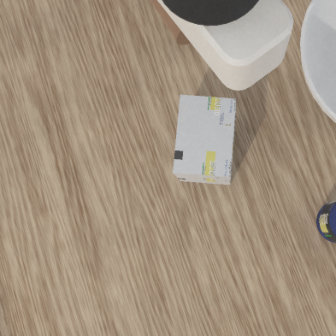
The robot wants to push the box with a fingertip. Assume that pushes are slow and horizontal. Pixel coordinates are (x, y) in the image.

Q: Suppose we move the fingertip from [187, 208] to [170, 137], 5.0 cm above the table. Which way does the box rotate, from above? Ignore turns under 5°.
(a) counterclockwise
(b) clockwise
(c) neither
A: b
